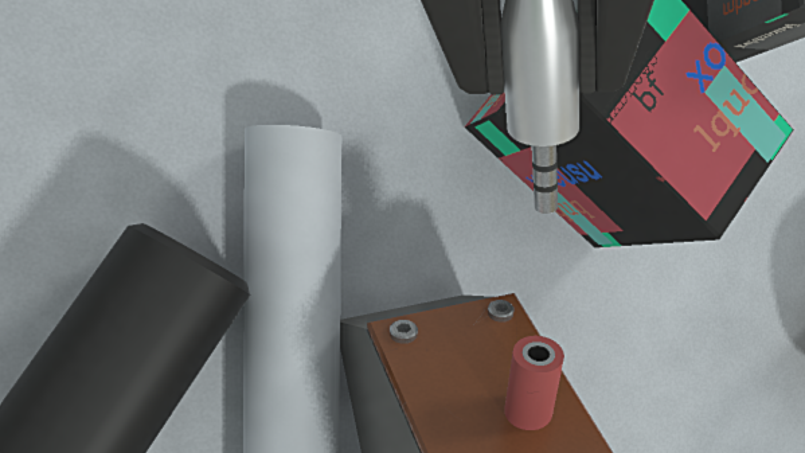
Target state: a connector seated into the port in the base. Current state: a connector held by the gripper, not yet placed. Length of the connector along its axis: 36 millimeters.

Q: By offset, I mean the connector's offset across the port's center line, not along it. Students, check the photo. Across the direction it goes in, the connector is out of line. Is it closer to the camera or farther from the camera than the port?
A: Farther
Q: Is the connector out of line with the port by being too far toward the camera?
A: No
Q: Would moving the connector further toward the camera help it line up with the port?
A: Yes
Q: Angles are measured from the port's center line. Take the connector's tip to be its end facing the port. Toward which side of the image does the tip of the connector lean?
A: Right
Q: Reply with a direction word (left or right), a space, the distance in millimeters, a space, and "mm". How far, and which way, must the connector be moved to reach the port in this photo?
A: right 2.6 mm
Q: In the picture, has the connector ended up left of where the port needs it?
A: Yes
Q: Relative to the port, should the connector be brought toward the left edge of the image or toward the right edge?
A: It should be brought toward the right edge.
